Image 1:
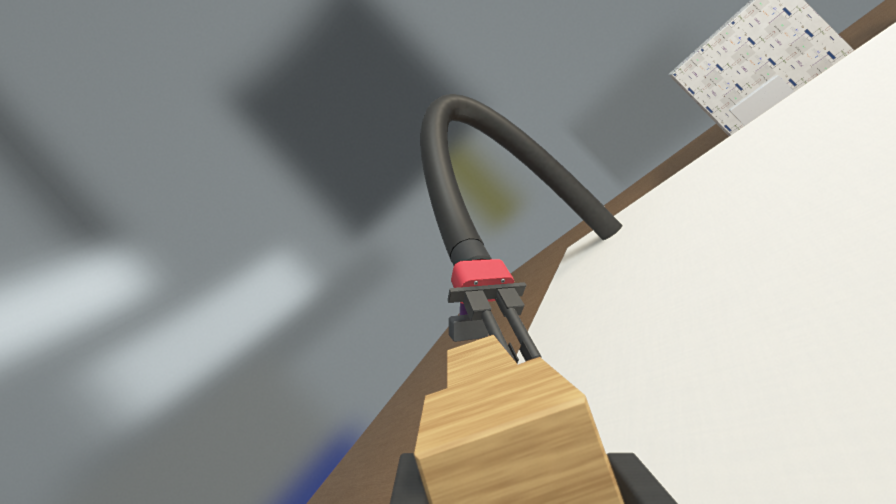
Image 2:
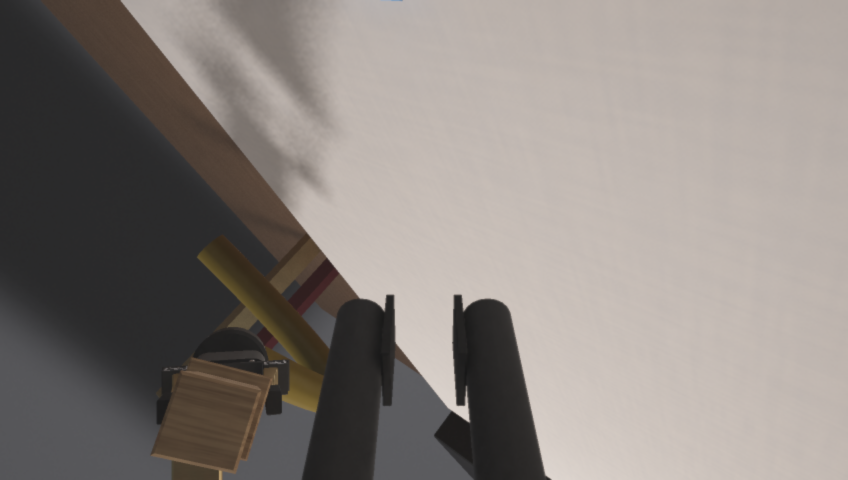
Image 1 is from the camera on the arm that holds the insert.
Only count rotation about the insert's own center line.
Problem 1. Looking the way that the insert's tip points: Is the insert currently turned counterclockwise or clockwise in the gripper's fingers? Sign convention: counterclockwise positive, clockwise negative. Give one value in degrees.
18
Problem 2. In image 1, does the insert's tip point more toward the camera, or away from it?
away
